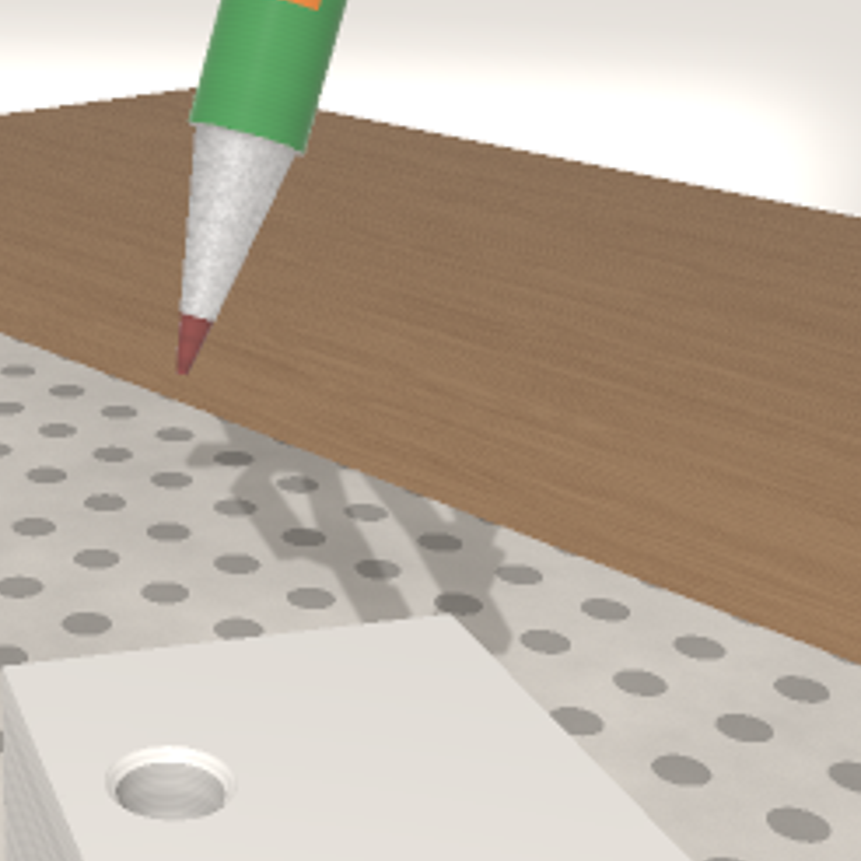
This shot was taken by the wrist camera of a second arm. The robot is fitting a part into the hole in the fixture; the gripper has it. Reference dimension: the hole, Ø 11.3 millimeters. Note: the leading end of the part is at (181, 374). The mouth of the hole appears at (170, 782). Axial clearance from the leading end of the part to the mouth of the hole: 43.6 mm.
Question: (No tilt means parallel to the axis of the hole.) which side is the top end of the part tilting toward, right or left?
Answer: right
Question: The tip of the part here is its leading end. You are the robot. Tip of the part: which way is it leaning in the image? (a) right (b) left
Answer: b
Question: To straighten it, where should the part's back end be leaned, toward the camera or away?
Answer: It should be leaned toward the camera.
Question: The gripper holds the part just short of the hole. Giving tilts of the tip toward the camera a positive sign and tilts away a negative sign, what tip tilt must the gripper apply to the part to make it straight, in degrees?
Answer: -16°
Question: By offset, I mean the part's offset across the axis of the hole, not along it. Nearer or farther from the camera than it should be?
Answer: farther
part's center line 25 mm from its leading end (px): (255, 104)
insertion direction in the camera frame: [-0.02, 0.90, 0.43]
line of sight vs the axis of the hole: 57°
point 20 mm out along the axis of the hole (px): (177, 609)
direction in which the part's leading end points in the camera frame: [-0.26, 0.95, 0.17]
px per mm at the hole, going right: 9.7
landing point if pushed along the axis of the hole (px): (167, 772)
